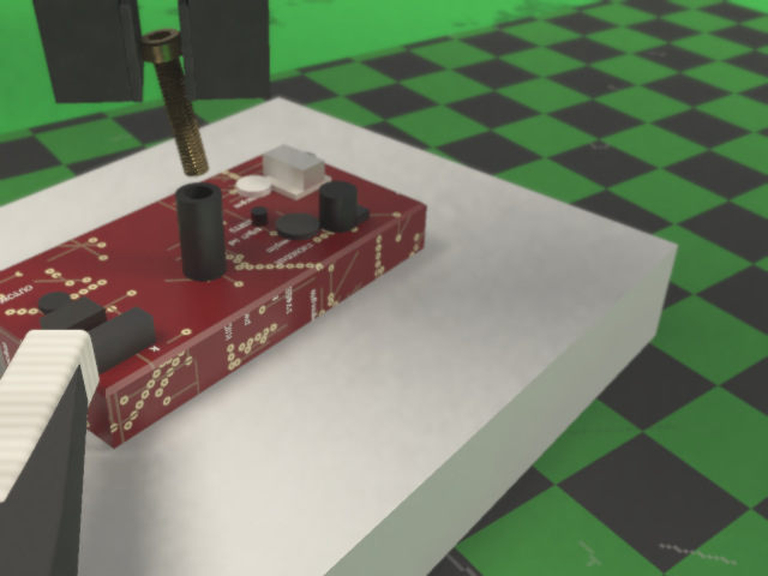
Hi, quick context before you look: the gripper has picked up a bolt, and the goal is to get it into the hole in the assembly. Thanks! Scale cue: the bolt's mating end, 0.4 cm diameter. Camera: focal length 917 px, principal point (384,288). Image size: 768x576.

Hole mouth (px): (198,192)
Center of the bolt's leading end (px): (197,171)
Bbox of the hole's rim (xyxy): [183, 185, 212, 199]
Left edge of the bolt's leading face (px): (184,174)
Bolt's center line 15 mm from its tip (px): (171,79)
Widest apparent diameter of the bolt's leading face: 27 px
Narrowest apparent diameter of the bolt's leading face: 12 px
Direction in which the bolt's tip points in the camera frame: [0.12, 0.80, 0.58]
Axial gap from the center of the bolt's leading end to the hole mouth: 0.0033 m
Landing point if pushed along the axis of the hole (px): (198,190)
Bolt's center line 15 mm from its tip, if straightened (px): (189,76)
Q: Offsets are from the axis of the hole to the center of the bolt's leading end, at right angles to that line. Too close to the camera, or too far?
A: Too far.
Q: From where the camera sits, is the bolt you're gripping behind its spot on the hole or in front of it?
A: Behind
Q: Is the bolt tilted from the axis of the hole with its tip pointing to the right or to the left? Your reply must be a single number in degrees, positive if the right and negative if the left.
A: +10
